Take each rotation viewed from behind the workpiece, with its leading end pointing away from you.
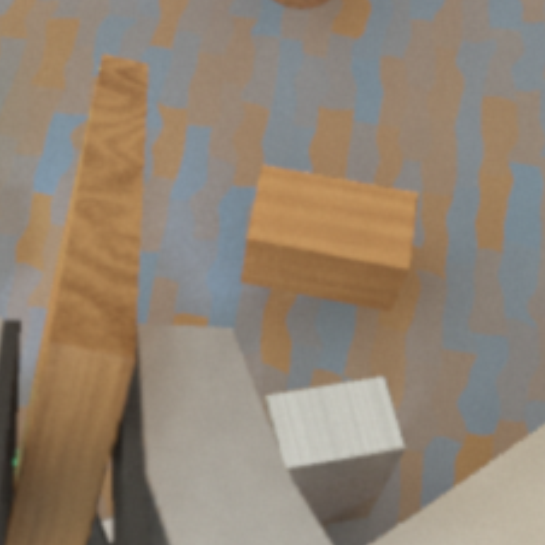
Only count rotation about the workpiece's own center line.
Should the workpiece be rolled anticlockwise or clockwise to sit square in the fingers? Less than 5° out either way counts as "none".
anticlockwise

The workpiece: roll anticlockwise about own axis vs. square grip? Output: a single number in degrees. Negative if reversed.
-9
